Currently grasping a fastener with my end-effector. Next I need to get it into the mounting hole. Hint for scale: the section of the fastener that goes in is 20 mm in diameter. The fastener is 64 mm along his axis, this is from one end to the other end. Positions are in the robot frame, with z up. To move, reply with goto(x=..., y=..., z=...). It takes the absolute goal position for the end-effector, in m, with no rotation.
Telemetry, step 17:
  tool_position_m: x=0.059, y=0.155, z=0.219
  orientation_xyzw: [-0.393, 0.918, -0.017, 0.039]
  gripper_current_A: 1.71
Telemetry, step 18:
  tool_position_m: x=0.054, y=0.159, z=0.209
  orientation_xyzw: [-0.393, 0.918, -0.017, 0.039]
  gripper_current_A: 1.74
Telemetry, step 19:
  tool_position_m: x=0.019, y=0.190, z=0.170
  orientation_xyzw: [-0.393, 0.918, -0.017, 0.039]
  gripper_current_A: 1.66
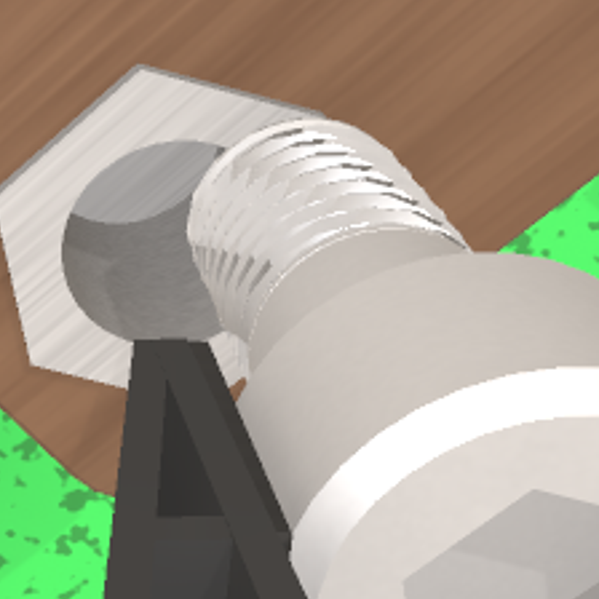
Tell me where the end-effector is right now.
x=0.019, y=0.190, z=0.170
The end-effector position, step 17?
x=0.059, y=0.155, z=0.219
